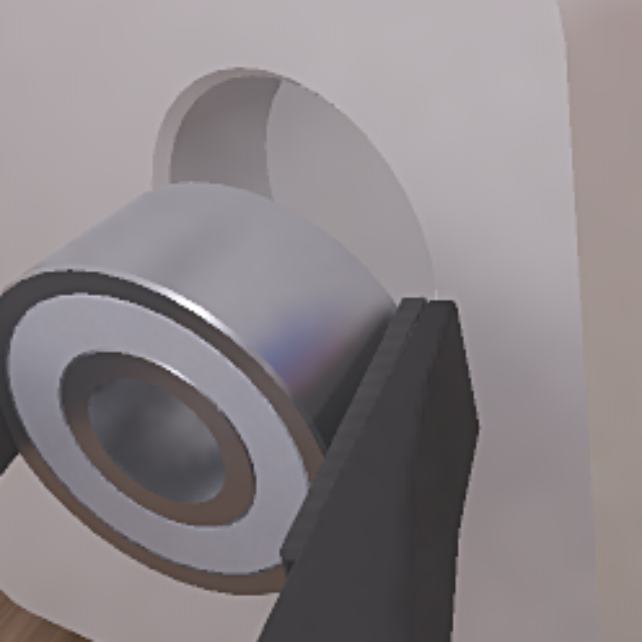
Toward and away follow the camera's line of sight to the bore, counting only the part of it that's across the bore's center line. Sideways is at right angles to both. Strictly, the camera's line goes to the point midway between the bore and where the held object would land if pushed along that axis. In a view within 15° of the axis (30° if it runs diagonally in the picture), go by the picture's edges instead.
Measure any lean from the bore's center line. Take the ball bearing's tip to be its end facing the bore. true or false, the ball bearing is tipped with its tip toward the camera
false
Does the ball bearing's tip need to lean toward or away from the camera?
It needs to lean toward the camera.
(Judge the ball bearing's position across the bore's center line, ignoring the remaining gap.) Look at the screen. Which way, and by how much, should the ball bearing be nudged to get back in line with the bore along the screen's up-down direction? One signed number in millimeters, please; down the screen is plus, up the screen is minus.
-6.1 mm
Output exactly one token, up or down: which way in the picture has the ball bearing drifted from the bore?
down
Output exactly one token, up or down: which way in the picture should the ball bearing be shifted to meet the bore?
up
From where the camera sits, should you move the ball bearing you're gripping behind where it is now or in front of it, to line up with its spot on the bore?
Behind
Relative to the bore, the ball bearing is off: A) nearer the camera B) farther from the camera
A
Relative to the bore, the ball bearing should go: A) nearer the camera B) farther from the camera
B
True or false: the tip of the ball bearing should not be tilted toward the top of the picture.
True
